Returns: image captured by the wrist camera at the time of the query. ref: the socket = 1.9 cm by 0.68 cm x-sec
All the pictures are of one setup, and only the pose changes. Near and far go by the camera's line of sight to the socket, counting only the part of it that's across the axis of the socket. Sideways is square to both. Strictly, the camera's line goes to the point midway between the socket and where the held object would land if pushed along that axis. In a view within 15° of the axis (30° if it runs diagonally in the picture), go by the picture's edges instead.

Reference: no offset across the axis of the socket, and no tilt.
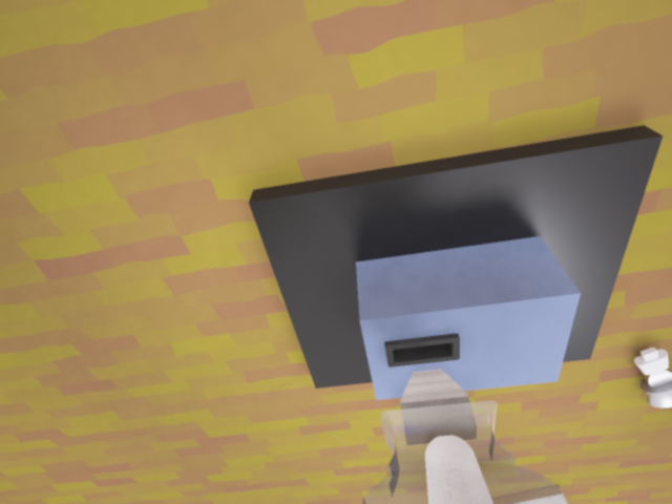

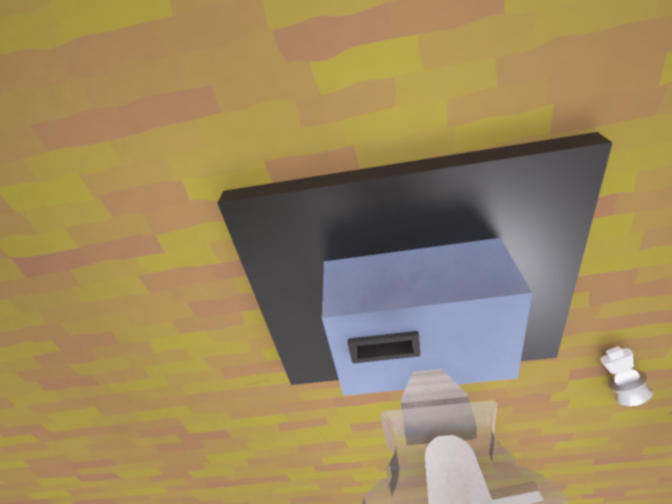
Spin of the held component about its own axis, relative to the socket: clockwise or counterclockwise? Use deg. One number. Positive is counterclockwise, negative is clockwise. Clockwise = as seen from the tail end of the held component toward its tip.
1

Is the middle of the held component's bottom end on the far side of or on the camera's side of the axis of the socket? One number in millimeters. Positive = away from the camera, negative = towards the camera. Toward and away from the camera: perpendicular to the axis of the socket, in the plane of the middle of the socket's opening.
-0.3

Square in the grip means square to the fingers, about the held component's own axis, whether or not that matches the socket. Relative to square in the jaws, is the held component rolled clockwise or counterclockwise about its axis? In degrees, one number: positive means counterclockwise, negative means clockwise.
0

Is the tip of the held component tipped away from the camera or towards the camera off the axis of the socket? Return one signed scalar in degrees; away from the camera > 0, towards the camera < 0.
0

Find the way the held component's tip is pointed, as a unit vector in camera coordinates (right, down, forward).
[0.00, -0.61, 0.80]

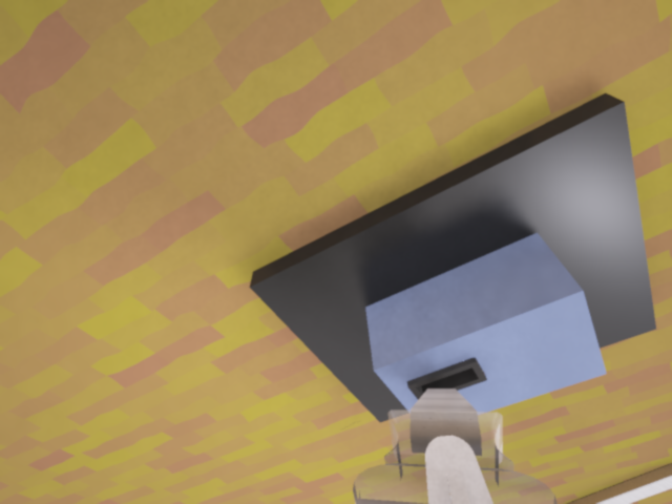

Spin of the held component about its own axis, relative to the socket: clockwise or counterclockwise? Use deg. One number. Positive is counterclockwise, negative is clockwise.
-20

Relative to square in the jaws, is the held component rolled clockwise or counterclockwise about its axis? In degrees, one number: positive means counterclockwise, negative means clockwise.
1

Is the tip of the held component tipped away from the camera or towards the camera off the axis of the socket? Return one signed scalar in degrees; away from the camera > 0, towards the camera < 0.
14

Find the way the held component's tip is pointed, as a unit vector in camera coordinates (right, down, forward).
[0.18, -0.43, 0.89]

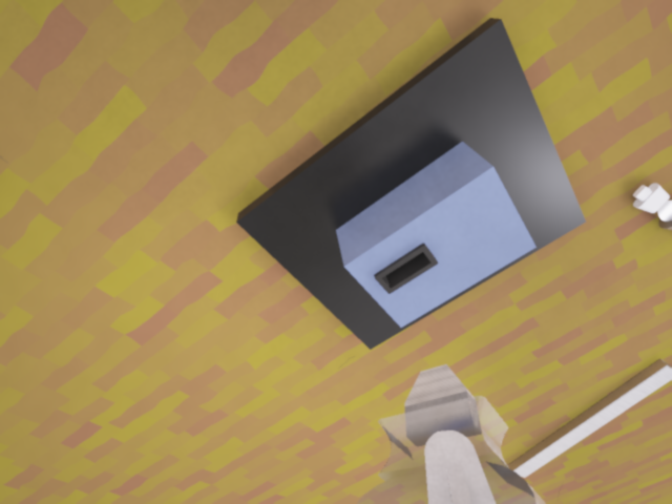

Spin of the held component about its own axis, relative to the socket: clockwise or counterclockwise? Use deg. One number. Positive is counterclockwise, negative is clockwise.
-2

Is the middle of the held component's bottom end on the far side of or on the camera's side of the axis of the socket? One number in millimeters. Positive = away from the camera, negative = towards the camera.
3.9

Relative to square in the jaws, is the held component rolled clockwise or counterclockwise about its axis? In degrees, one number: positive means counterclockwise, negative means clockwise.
24

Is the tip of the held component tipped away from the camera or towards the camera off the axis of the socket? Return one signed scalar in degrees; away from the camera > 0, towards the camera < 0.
-3

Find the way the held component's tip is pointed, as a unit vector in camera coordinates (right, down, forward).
[0.08, -0.65, 0.76]

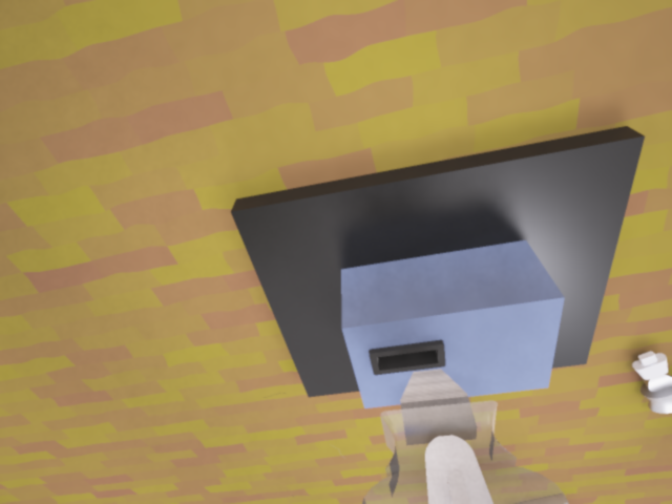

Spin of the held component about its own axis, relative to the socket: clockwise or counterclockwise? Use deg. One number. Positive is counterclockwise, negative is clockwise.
-1

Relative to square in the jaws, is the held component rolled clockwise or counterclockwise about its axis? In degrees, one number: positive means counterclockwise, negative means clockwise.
0

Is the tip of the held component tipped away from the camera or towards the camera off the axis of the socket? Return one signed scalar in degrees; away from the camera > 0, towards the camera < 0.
-1

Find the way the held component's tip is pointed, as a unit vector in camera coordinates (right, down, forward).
[0.00, -0.61, 0.80]

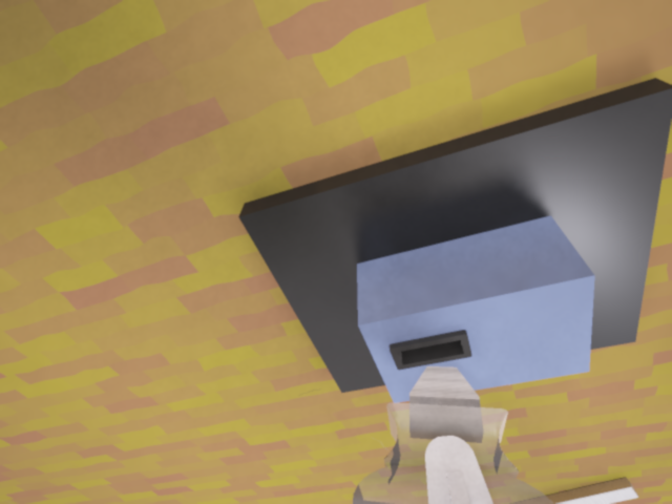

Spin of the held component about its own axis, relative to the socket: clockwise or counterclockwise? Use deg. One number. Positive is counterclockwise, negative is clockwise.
-11

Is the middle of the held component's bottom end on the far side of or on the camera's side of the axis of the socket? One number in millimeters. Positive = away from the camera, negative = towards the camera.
3.4

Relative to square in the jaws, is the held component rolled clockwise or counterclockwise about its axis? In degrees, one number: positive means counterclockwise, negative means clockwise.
-2

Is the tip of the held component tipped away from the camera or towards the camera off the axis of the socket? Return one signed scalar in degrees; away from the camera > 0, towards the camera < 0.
-2

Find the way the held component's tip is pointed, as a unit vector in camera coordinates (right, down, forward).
[0.14, -0.66, 0.74]

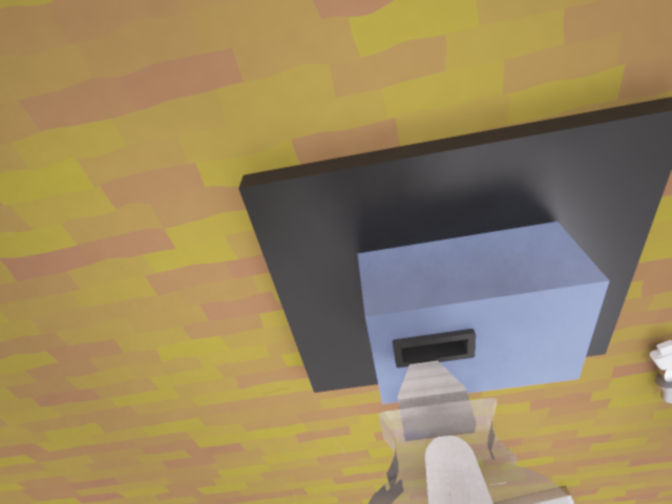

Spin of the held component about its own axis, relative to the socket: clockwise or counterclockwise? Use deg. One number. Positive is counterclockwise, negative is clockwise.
0

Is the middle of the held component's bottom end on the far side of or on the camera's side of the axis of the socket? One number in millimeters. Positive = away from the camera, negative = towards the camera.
4.9

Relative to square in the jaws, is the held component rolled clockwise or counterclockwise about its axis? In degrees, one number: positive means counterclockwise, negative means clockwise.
0

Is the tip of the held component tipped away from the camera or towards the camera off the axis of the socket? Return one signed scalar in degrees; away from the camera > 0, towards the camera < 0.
-6

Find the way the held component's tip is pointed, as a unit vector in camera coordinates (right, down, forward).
[-0.05, -0.69, 0.73]

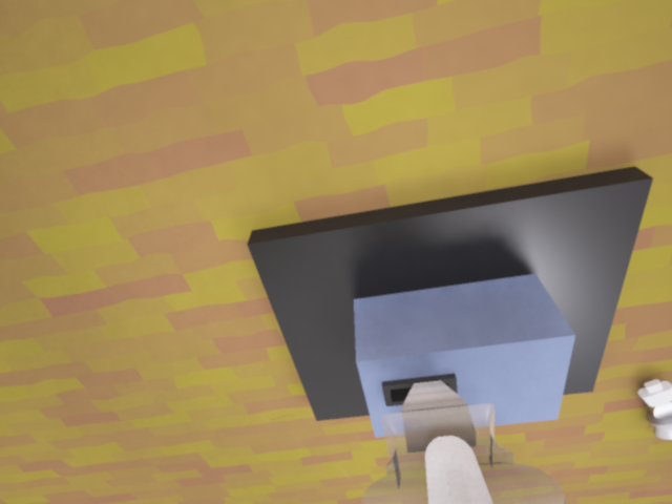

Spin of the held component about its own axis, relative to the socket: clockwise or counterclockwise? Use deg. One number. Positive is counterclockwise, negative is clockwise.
-1

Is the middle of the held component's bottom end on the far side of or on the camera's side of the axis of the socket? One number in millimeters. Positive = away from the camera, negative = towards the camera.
-4.1

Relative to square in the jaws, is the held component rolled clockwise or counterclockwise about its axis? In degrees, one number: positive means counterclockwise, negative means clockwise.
0

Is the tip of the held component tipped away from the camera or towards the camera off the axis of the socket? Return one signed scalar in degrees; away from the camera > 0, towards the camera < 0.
6

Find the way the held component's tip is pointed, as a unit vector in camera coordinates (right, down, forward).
[0.02, -0.49, 0.87]
